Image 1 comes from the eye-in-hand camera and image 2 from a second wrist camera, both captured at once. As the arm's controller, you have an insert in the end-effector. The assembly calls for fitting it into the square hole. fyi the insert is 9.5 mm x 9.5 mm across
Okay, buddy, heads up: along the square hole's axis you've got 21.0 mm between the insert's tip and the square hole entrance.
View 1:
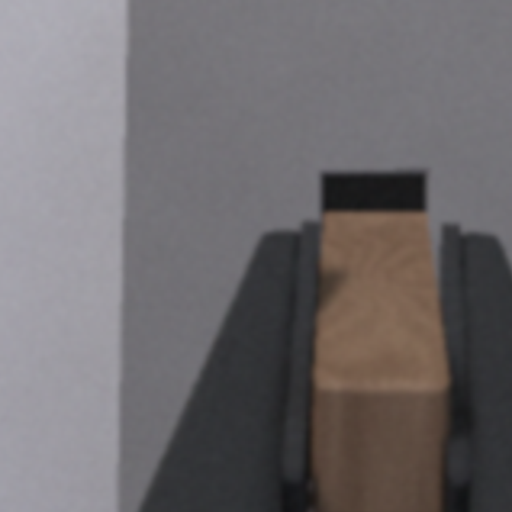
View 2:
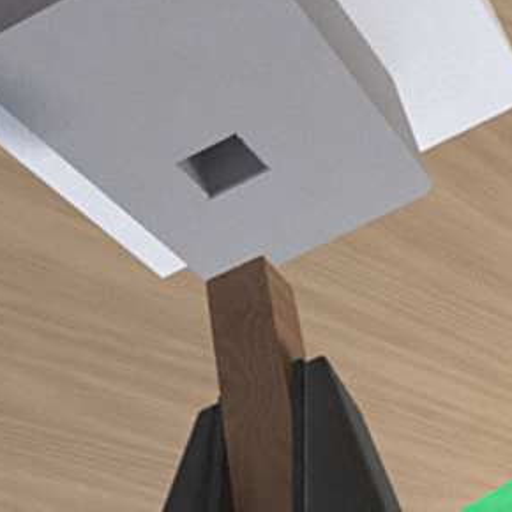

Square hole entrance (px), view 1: (374, 228)
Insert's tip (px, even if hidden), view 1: (374, 262)
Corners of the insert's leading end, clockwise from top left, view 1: (329, 215), (421, 216), (420, 310), (327, 309)
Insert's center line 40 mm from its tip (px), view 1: (379, 430)
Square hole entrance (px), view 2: (222, 167)
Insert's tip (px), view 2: (248, 281)
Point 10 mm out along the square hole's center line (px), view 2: (233, 217)
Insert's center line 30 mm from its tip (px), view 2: (280, 474)
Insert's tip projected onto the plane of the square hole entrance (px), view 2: (225, 170)
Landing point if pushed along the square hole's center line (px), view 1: (374, 218)
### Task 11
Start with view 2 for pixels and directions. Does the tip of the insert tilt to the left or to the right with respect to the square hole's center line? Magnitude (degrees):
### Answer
Right, 2°
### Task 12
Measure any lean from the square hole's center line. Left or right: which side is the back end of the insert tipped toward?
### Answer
Left
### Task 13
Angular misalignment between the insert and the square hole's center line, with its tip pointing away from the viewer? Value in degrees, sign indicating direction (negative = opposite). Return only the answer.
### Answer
4
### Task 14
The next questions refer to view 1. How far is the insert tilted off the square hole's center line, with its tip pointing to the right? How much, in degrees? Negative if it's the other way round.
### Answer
-1
